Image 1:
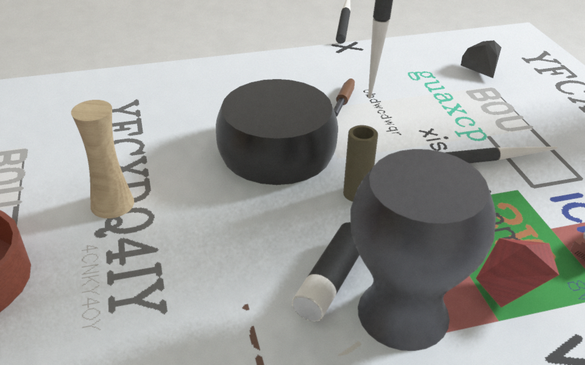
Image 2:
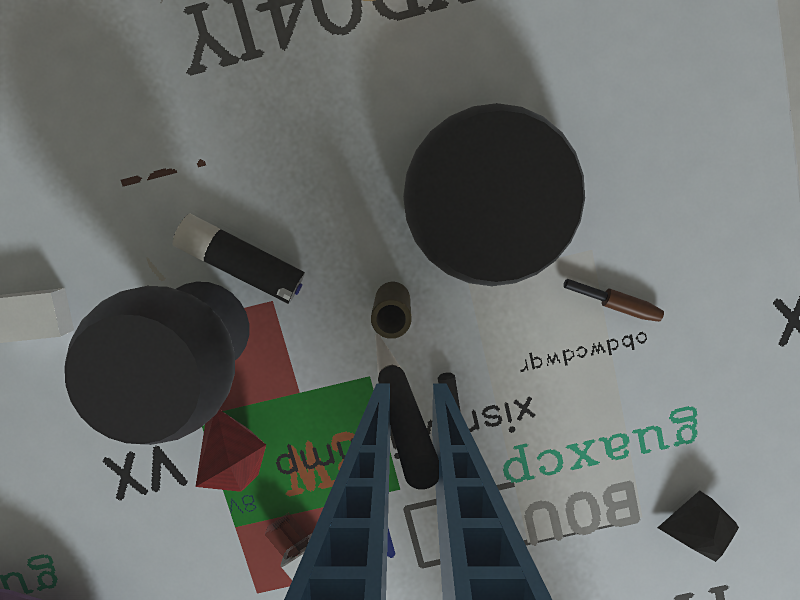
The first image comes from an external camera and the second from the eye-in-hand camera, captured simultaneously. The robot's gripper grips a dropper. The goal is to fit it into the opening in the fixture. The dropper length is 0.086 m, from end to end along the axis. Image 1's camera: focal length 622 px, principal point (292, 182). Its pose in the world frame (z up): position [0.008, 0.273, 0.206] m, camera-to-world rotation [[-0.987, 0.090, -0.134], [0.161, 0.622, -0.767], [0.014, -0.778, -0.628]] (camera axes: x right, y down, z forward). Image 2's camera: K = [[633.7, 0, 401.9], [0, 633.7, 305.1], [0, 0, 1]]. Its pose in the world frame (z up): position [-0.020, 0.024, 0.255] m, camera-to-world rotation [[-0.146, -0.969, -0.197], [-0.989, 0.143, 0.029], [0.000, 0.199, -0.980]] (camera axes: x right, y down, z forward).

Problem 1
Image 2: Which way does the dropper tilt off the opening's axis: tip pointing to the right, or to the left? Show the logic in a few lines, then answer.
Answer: Tip at (377, 336)
50 mm back along its center line: (398, 399)
If it were straight, that would be at (369, 387)
The difference has a component of 28.9 px to the right
At about 4.15 px/mm, that's 28.9 / 4.15 = 7.0 mm
Its rear end leans asin(7.0 / 50) = 8° that way, so its tip points to the left
So: Left

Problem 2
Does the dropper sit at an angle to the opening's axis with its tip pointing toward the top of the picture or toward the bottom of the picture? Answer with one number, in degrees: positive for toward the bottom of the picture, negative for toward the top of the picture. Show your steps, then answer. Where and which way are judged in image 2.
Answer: Tip at (377, 336)
50 mm back along its center line: (398, 399)
If it were straight, that would be at (369, 387)
The difference has a component of 12.5 px toward the bottom of the picture
At about 3.95 px/mm, that's 12.5 / 3.95 = 3.2 mm
Its rear end leans asin(3.2 / 50) = 4° that way, so its tip points toward the top of the picture
So: -4

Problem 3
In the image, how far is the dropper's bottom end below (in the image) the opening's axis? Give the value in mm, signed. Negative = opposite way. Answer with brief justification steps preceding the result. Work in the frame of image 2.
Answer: Tip at (377, 336), opening at (391, 319)
Gap along the axis ≈ 21.8 mm
Pushed straight in, it lands at (380, 320)
Its miss has a component of 1.5 px toward the bottom of the picture
Scale that way ≈ 2.78 px/mm
Offset = 1.5 / 2.78 = 0.5 mm
So: 0.5
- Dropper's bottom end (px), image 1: (369, 97)
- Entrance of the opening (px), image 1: (363, 132)
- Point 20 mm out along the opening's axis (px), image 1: (367, 96)
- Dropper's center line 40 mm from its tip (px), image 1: (382, 9)
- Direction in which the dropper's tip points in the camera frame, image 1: [-0.08, 0.86, 0.51]
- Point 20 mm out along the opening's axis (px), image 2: (390, 333)
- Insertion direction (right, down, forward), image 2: [0.00, -0.20, 0.98]
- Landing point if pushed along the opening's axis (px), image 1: (365, 137)

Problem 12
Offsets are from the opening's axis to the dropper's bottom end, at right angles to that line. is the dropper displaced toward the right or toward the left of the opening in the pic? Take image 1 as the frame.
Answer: toward the right

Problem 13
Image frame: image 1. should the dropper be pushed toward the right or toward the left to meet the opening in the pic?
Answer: toward the left
